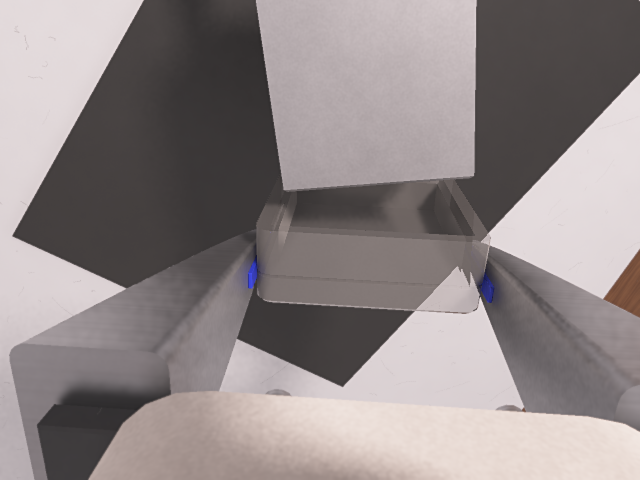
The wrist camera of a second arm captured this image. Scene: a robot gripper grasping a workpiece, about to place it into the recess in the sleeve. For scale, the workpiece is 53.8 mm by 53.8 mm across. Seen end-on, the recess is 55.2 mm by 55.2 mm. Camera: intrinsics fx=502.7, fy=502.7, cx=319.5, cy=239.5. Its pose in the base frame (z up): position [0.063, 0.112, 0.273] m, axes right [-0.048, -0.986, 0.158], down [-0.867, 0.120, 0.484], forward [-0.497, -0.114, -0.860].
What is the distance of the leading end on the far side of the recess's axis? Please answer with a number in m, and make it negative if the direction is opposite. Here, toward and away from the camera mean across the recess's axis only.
0.0002

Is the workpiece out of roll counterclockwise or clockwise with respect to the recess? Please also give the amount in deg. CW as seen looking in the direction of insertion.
2° clockwise

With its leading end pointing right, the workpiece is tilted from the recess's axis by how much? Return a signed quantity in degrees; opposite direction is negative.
8

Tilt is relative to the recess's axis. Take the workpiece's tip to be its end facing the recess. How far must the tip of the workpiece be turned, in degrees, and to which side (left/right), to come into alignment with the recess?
8 degrees, left

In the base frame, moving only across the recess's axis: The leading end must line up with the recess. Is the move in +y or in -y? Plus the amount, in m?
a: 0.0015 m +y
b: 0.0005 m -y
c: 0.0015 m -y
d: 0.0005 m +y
a

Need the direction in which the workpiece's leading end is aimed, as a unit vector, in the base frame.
[-0.99, -0.05, 0.11]

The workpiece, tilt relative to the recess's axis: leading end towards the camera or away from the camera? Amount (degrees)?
1° away

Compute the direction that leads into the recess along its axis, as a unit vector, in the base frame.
[-0.99, 0.10, 0.09]

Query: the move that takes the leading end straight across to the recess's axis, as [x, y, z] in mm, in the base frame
[0.1, 1.5, -0.2]
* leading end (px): (376, 160)
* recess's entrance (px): (369, 197)
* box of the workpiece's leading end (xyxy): [287, 136, 470, 191]
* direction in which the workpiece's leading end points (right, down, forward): [0.11, 0.91, 0.40]
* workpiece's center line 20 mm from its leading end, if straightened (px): (381, 99)
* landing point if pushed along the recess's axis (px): (373, 197)
